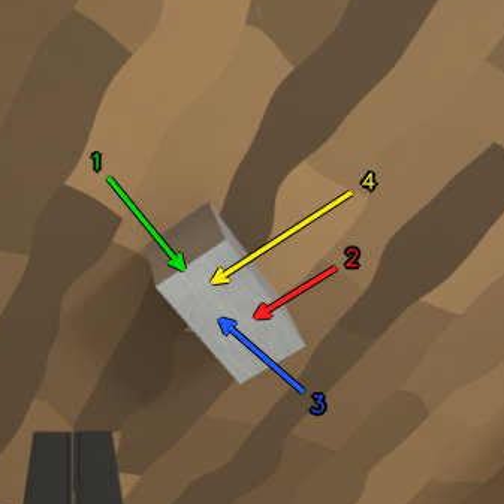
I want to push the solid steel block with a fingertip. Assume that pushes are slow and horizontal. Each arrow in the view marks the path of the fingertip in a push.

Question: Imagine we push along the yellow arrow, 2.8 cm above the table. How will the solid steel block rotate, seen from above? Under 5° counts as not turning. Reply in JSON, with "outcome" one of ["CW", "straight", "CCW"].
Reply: {"outcome": "CCW"}
